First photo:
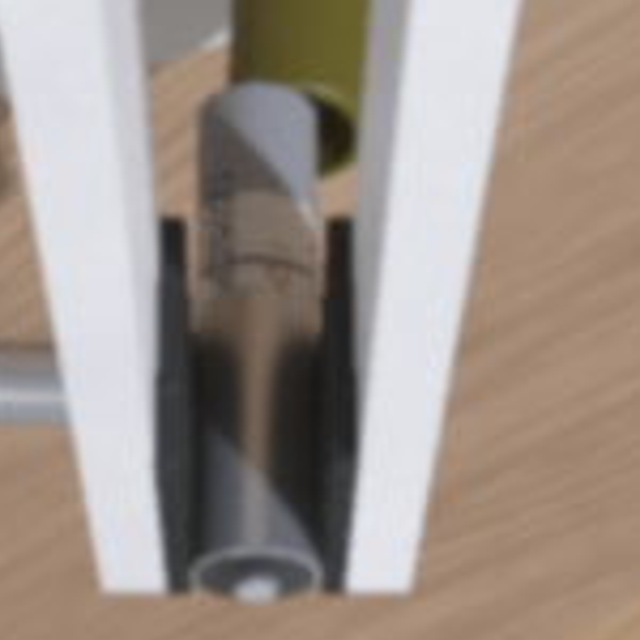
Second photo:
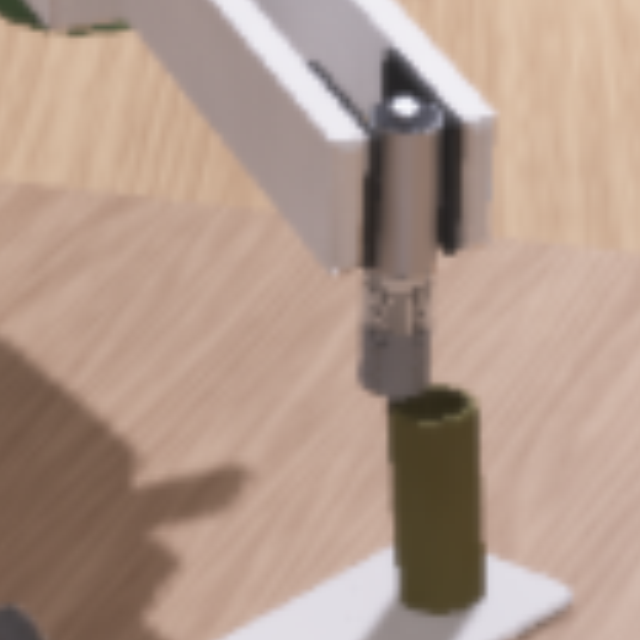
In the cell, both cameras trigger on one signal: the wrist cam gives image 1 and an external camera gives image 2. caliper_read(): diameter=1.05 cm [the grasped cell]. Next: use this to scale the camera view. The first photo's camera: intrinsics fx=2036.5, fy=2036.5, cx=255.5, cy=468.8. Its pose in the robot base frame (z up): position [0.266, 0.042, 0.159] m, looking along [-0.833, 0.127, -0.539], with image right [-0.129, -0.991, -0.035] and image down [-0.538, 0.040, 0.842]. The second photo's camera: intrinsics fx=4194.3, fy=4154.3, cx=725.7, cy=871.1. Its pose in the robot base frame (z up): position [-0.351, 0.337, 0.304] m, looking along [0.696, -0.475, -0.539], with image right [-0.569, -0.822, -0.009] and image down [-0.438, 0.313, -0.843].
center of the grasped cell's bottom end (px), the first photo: (256, 115)
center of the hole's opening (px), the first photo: (296, 137)
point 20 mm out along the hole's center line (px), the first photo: (291, 313)
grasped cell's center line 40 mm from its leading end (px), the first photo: (256, 532)
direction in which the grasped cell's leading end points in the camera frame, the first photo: [0.00, -0.91, 0.42]
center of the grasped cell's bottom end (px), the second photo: (394, 381)
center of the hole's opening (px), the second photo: (431, 403)
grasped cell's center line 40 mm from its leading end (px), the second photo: (403, 139)
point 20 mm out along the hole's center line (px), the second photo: (425, 278)
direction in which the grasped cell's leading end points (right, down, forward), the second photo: [-0.08, 0.78, 0.62]
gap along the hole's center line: 2.1 mm
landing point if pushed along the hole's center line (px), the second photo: (394, 394)
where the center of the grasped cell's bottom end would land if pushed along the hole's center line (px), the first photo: (256, 96)
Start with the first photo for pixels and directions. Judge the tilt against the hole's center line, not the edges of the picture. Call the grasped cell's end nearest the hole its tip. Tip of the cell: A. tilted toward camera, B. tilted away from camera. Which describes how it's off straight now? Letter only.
A
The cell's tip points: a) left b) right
a
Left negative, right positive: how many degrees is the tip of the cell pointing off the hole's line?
-2°
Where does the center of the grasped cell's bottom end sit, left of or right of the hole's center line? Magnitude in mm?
left, 3.7 mm
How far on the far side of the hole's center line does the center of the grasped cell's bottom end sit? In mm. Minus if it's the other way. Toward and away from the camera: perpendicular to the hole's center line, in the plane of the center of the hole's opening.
-5.1
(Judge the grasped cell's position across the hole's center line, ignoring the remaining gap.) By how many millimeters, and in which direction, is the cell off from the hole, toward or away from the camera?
5.1 mm toward the camera
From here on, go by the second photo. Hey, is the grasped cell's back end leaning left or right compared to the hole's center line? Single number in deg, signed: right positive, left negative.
5
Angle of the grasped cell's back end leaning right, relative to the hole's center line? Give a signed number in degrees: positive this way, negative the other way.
5
